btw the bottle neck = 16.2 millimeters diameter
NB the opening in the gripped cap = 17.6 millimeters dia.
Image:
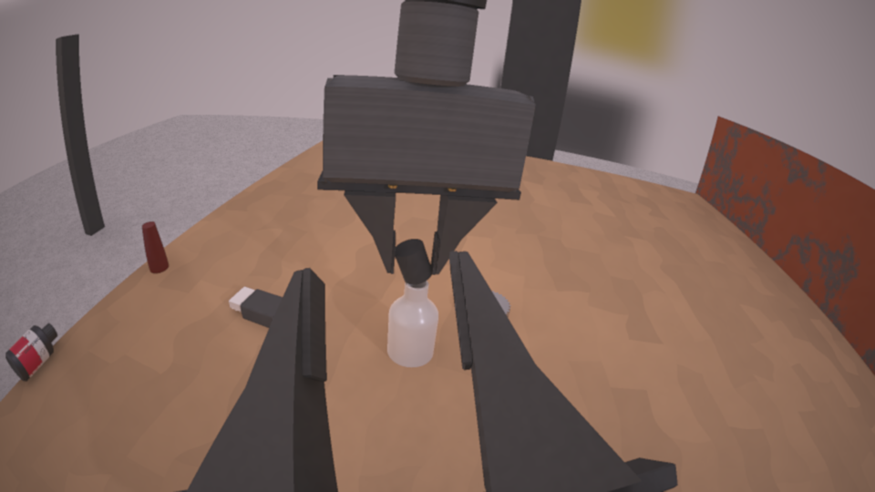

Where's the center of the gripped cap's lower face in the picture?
(418, 275)
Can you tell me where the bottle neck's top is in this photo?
(416, 282)
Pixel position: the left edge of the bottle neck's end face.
(405, 281)
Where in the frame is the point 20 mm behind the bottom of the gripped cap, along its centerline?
(409, 251)
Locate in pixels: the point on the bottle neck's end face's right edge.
(428, 284)
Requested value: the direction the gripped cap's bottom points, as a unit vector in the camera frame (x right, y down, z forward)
[0.25, 0.82, 0.52]
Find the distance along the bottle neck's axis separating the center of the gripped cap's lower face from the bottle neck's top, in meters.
0.0047 m
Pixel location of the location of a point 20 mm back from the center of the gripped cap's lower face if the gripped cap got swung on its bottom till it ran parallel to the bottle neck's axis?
(420, 249)
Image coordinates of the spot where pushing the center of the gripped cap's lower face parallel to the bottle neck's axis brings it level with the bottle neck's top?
(417, 281)
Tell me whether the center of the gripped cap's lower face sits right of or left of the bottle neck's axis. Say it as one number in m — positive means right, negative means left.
0.0005
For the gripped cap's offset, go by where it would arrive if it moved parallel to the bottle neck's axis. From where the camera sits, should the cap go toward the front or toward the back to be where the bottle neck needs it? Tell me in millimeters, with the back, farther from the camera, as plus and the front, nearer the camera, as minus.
-2.2 mm
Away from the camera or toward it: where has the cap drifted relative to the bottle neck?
Away from it
